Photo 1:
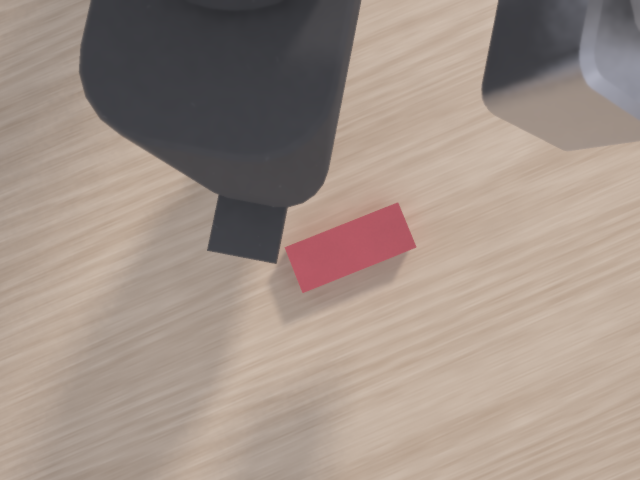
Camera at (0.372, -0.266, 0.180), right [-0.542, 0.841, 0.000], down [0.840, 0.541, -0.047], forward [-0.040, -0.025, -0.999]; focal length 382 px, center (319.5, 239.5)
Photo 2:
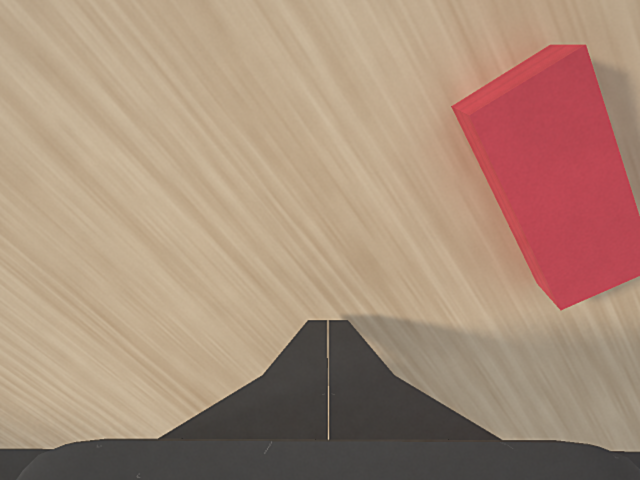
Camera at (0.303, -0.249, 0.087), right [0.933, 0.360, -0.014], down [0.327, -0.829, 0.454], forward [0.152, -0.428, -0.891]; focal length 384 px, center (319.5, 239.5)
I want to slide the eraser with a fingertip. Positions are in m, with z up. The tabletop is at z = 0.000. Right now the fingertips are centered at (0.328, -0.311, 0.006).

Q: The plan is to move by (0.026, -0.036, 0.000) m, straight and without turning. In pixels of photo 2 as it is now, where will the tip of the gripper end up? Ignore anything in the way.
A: (362, 431)

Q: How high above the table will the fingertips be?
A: 0.006 m

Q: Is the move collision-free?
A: Yes.
